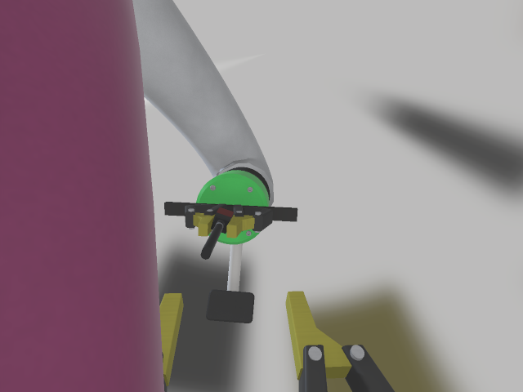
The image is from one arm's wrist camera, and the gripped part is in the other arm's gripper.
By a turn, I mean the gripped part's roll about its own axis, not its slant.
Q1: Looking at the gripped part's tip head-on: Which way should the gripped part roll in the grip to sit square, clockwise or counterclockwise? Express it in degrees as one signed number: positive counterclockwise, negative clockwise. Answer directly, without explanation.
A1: +17

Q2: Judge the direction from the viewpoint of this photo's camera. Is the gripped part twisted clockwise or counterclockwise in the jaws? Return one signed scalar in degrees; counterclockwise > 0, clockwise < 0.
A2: -17
